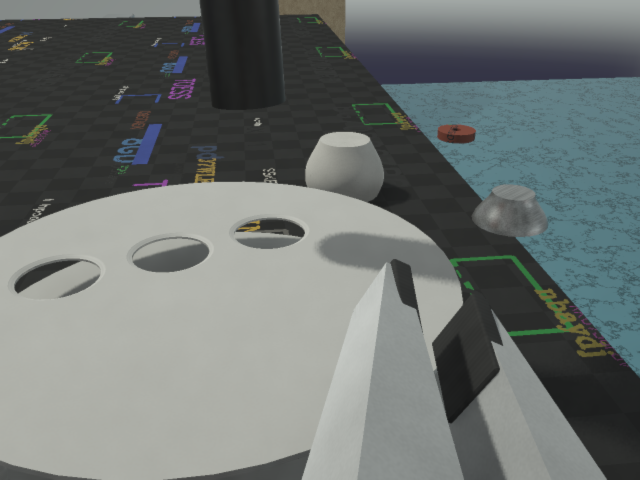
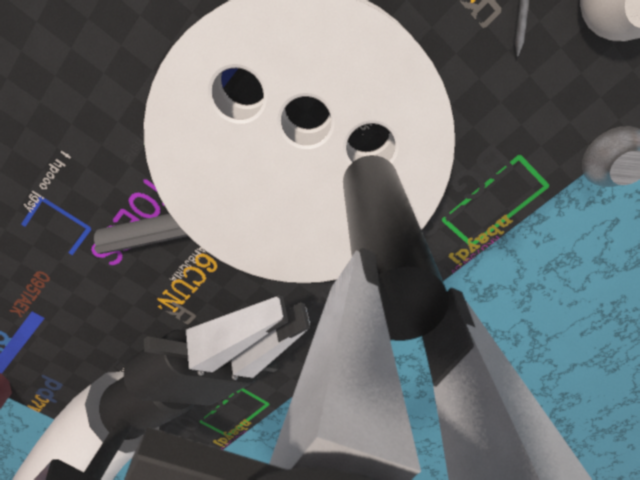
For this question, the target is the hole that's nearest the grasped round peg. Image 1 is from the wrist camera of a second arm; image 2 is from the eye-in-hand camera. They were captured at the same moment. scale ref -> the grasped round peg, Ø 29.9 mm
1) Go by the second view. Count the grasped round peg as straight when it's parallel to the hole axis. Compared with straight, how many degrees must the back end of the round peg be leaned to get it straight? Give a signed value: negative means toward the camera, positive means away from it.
+4°
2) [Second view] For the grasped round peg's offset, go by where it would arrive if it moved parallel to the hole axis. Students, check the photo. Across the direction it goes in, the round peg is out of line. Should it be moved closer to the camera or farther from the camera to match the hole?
Farther
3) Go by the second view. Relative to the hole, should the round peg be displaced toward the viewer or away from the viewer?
Away from the viewer
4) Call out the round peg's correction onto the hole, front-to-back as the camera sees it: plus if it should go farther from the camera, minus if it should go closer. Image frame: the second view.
+4.6 mm
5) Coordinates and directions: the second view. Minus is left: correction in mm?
4.0 mm
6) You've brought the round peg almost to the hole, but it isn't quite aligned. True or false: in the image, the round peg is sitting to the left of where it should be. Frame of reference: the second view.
True
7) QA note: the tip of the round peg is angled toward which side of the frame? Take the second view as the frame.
Left
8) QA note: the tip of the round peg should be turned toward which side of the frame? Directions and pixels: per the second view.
Right
